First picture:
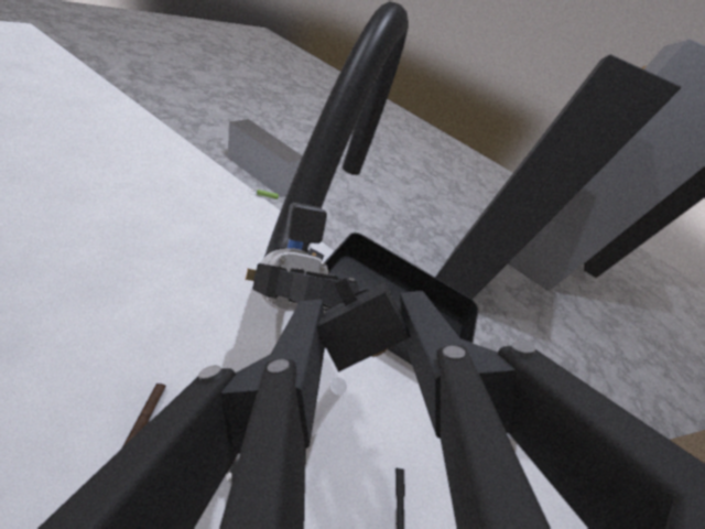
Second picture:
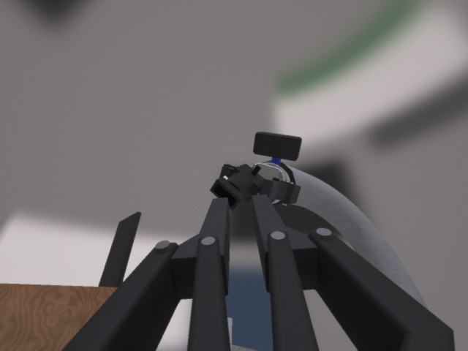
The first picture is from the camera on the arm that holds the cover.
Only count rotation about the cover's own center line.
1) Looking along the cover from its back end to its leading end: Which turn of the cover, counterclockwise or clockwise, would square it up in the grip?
Clockwise

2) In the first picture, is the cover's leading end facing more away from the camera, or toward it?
Away

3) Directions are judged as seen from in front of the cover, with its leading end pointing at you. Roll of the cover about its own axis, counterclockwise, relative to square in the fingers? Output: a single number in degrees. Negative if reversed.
-22.7

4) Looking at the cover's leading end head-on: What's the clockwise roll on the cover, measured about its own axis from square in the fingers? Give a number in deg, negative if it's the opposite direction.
22.7

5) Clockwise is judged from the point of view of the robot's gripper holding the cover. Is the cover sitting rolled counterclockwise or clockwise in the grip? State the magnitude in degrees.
Counterclockwise, 22.7°
